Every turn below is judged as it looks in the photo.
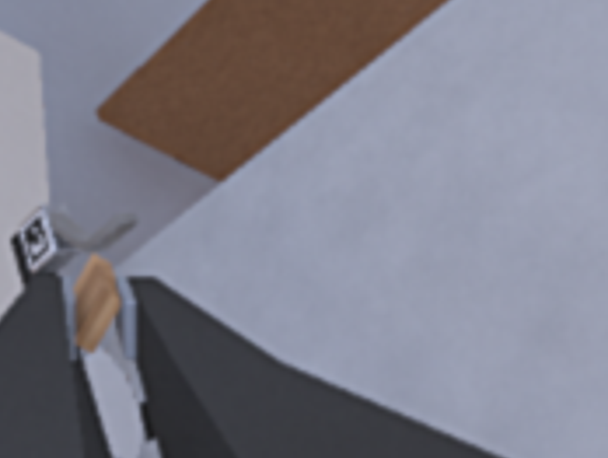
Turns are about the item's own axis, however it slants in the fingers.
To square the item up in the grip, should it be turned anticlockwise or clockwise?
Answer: anticlockwise

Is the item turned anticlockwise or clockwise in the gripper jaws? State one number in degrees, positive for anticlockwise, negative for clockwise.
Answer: -30
